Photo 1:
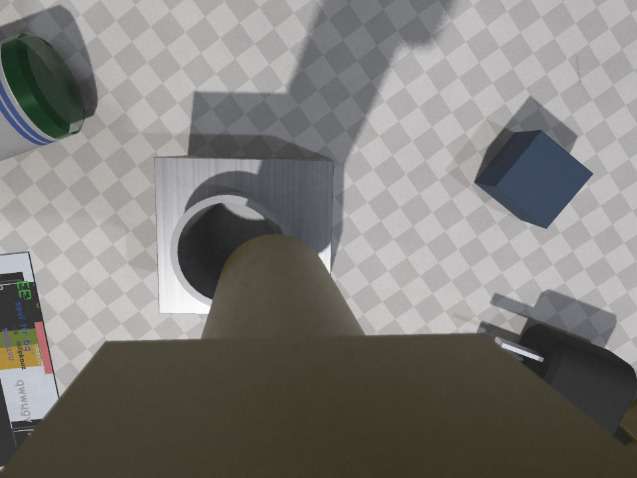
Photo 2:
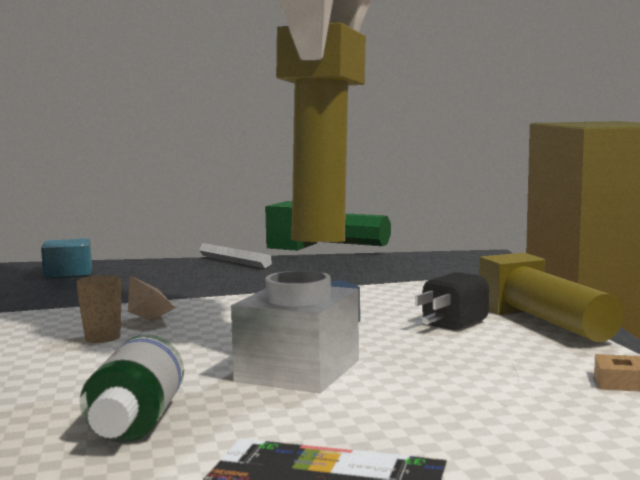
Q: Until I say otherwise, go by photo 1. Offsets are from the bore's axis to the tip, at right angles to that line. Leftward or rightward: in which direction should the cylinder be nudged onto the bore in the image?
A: Leftward
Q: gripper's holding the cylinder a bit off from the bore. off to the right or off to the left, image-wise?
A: to the right
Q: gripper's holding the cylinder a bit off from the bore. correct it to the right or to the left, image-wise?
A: to the left
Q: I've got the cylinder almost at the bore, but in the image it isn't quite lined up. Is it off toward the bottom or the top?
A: bottom
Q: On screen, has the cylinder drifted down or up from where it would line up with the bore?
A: Down
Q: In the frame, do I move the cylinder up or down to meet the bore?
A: up
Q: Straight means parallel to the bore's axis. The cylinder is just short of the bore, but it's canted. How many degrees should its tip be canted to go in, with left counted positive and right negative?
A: -6°
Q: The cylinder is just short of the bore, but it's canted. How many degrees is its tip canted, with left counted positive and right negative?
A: +6°
